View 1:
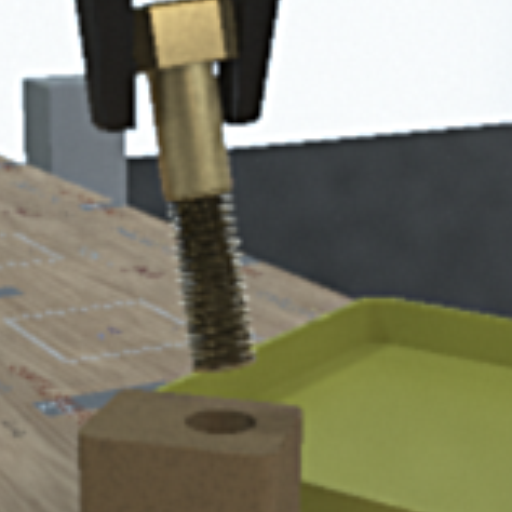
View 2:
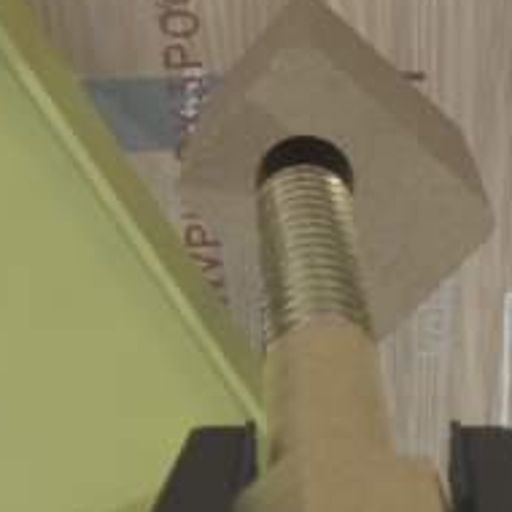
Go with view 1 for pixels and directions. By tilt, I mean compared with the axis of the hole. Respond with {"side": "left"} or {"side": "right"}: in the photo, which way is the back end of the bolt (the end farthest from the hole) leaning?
{"side": "left"}
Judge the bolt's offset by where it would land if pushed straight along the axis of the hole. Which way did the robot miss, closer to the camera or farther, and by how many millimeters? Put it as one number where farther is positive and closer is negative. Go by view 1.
-0.9 mm
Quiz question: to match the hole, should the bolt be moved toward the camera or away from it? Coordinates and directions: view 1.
Away from it
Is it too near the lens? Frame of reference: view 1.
Yes
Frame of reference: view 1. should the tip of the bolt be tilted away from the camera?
yes
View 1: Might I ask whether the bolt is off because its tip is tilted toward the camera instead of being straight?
Yes
